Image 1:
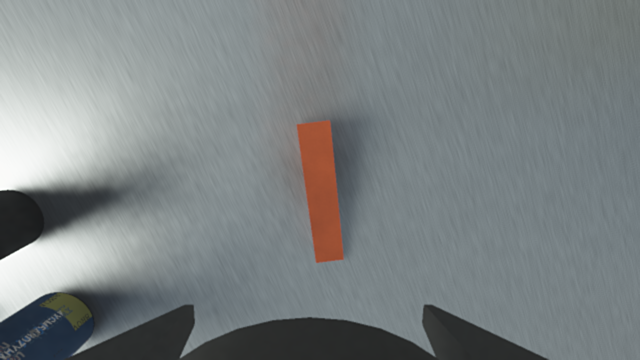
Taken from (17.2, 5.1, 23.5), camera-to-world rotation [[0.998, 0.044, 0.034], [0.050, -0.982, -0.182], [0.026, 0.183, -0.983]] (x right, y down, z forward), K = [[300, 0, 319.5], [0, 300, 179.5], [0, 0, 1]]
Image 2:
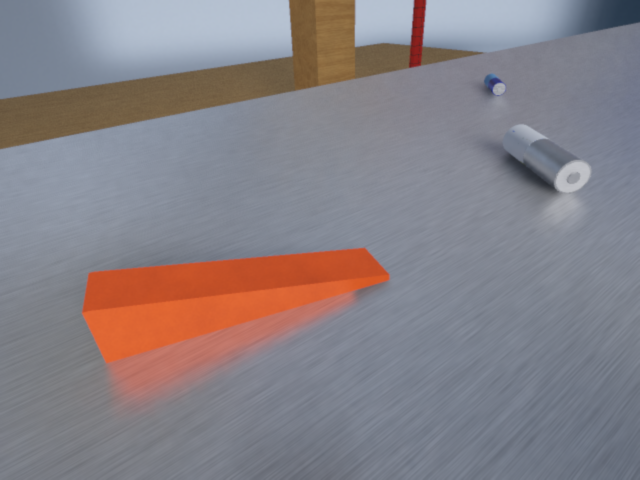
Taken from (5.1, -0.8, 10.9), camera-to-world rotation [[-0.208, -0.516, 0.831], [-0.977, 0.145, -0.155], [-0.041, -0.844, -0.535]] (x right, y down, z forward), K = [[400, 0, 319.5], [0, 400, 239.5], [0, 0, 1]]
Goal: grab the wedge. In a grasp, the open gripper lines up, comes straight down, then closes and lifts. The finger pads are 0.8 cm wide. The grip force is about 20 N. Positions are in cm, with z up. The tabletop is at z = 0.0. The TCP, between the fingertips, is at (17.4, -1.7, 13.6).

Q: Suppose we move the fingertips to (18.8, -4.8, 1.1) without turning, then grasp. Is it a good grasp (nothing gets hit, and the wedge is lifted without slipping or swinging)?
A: No.

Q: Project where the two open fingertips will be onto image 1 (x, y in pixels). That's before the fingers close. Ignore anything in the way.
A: (274, 251) and (378, 252)

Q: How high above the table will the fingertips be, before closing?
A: 1.1 cm

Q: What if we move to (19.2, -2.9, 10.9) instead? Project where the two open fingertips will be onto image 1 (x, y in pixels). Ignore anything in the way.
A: (257, 302) and (436, 302)

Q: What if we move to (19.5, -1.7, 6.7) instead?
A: (275, 241) and (415, 242)

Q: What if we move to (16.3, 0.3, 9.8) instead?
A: (200, 225) and (375, 226)
